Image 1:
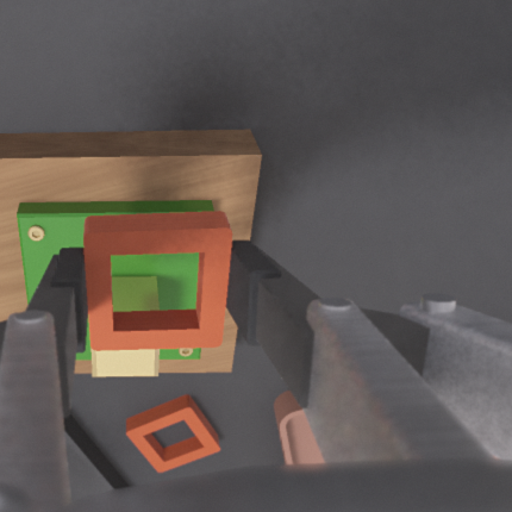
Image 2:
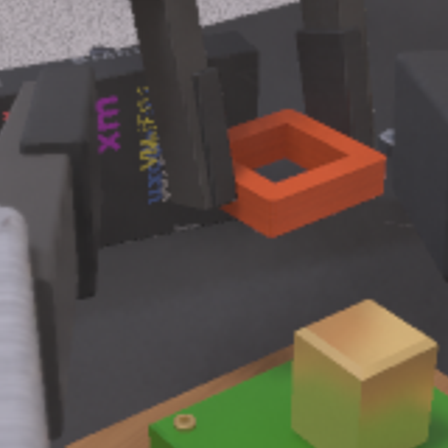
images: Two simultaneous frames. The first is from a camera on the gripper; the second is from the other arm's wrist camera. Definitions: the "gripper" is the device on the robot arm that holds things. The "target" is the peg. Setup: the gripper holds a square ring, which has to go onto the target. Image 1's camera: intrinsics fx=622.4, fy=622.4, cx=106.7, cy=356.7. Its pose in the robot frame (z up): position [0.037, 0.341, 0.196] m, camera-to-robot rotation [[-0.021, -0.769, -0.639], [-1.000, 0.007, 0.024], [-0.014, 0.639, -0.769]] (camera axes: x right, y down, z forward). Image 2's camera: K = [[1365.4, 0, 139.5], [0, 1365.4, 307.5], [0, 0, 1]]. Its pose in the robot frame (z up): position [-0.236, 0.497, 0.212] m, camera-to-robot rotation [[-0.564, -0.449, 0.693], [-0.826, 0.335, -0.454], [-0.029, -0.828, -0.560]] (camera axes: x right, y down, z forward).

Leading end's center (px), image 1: (154, 274)
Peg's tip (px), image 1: (125, 354)
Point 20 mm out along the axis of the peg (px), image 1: (126, 402)
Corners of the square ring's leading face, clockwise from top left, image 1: (83, 215), (227, 210), (216, 326), (91, 330)
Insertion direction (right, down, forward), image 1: [0.01, -0.64, 0.77]
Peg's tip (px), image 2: (366, 332)
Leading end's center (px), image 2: (279, 188)
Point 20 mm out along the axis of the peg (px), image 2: (373, 245)
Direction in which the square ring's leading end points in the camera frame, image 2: [0.03, 0.84, 0.54]
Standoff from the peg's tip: 14.2 mm
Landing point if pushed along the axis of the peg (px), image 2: (278, 245)
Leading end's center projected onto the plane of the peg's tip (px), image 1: (152, 244)
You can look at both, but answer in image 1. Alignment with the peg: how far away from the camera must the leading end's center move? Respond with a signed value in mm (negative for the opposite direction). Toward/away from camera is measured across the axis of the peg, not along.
35.4
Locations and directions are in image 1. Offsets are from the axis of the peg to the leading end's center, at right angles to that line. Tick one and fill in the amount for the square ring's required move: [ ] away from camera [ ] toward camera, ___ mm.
Away from camera, 35.4 mm
